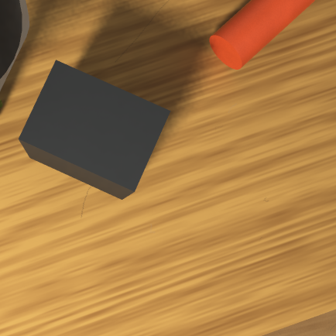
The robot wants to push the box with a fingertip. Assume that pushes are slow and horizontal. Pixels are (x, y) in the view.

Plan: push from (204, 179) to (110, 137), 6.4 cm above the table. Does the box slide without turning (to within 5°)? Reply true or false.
true
